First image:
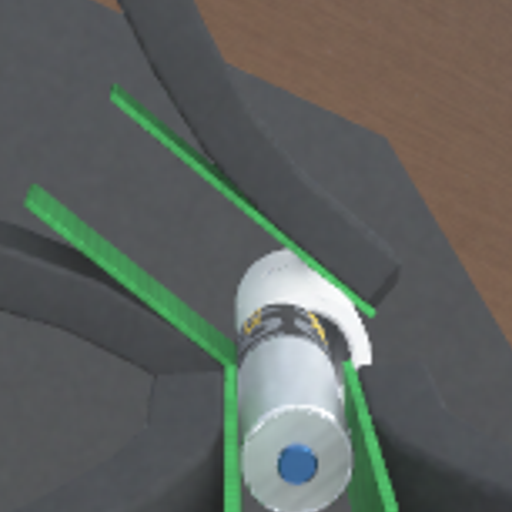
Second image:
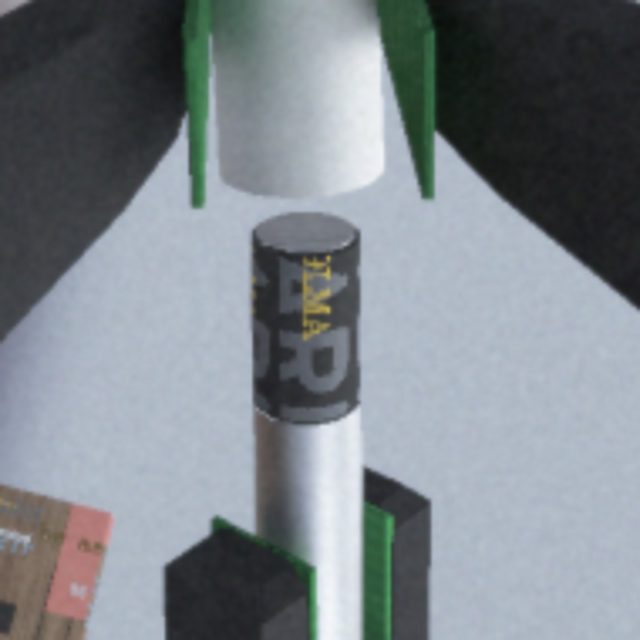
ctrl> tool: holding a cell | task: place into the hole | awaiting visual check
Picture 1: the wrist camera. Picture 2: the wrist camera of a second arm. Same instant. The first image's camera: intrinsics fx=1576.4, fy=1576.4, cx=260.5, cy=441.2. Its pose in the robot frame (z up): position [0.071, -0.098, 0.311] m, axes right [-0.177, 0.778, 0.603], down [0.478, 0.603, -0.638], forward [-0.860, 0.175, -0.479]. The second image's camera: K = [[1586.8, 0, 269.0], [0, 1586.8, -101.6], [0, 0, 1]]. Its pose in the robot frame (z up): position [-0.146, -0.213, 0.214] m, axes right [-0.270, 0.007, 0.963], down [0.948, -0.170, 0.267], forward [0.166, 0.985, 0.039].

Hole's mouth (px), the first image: x=304, y=359
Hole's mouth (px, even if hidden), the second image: x=301, y=168
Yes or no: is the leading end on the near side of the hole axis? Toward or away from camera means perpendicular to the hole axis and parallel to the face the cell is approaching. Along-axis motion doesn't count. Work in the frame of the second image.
Yes
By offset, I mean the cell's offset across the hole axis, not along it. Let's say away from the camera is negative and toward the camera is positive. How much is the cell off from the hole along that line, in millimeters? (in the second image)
+3.9 mm
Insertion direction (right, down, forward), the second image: [-0.05, -0.98, -0.17]
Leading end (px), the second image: x=305, y=231
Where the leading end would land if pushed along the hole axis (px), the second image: x=303, y=182
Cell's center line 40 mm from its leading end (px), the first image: x=295, y=448
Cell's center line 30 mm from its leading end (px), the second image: x=308, y=517
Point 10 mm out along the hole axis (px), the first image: x=308, y=377
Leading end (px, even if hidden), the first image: x=281, y=346
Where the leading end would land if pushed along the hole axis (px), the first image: x=279, y=338
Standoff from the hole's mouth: 4.8 mm
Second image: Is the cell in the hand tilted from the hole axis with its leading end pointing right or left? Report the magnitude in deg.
Right, 2°
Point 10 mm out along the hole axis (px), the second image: x=305, y=266
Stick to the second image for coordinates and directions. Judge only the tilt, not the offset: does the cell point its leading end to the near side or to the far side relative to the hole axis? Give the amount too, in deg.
Near side, 1°
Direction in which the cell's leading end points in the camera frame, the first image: [-0.02, -0.29, 0.96]
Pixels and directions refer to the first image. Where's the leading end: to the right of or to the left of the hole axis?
Left
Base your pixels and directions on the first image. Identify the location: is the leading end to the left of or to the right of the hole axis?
Left
